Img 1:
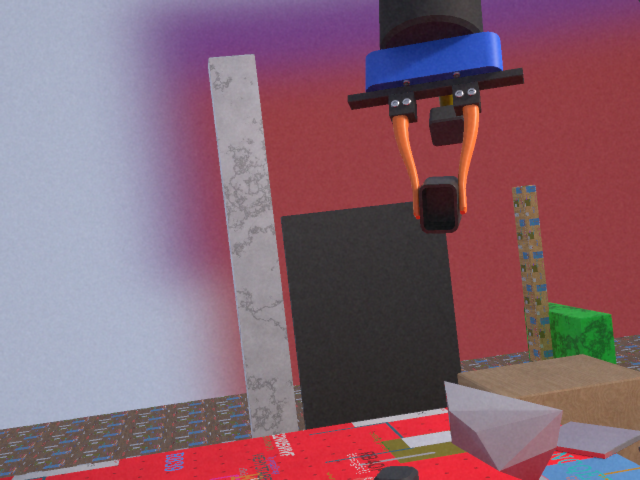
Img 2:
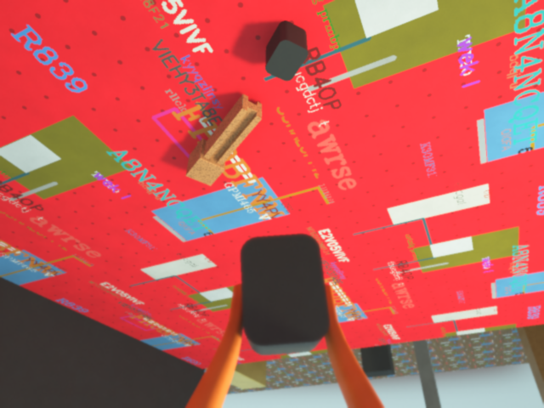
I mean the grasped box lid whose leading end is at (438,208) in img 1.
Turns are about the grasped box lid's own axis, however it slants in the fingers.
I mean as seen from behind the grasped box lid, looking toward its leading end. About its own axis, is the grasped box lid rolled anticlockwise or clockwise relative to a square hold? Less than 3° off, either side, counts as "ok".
anticlockwise
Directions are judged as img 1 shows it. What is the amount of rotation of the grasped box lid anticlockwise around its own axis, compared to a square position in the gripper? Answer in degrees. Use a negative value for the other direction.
-5
